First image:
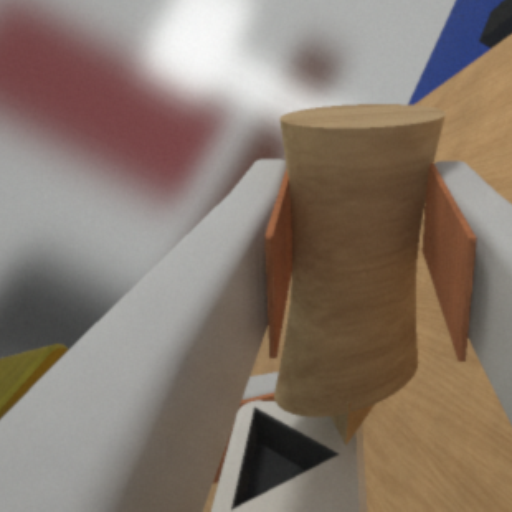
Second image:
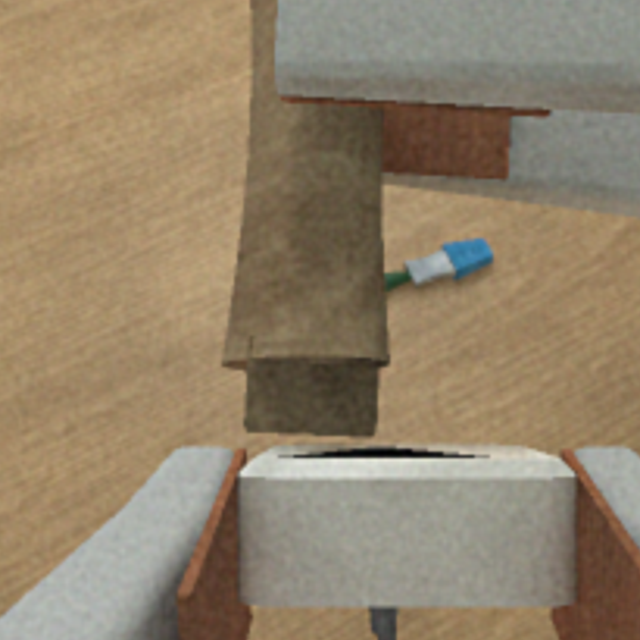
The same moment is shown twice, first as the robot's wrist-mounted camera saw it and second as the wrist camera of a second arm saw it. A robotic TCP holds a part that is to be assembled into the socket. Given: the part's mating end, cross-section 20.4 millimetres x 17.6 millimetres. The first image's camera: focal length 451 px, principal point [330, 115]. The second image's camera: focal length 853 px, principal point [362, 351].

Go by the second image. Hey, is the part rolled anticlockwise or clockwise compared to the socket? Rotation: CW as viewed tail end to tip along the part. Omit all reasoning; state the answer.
anticlockwise

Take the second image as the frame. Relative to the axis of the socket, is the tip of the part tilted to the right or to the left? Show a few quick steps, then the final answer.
Tip at [296, 434]
30 mm back along its center line: [307, 233]
If it were straight, that would be at [297, 231]
The difference has a component of 9.4 px to the right
At about 6.69 px/mm, that's 9.4 / 6.69 = 1.4 mm
Its tail end leans asin(1.4 / 30) = 3° that way, so its tip points to the left
Answer: left

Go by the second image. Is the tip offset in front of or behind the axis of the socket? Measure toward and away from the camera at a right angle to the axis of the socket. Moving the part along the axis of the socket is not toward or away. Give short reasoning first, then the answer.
The second image: tip at [296, 434], socket at [383, 453]
The first image: tip at [347, 406], socket at [275, 452]
Let g be the gap along the axis, d the offset away from the second image's camera, and s the offset to the right in the second image
s ≈ -11.8 mm
In the second image it looks 2.8 mm out along the axis: 1.0 g + 0.07 d = 2.8
In the first image it looks 19.3 mm across the axis (right is positive): 0.99 d - 0.13 s = 19.3
Solving: g = 1.5 mm, d = 17.9 mm
Answer: behind

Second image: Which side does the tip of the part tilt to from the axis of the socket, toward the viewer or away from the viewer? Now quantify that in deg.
toward, 2°

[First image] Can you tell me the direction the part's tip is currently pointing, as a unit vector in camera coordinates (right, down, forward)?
[-0.05, 0.97, 0.24]

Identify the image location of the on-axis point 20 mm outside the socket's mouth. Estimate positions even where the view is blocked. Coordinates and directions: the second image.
[383, 295]

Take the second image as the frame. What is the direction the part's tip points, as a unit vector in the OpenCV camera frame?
[-0.05, 0.99, -0.10]

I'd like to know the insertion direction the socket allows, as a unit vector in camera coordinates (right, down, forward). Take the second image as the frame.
[0.00, 1.00, -0.05]

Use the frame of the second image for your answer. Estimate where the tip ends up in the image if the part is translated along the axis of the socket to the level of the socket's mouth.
[296, 445]

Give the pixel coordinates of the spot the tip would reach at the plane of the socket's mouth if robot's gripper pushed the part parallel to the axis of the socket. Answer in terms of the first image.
[347, 411]

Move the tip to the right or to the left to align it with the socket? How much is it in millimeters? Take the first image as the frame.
left, 18.3 mm

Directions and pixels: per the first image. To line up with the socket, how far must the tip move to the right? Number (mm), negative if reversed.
-18.3
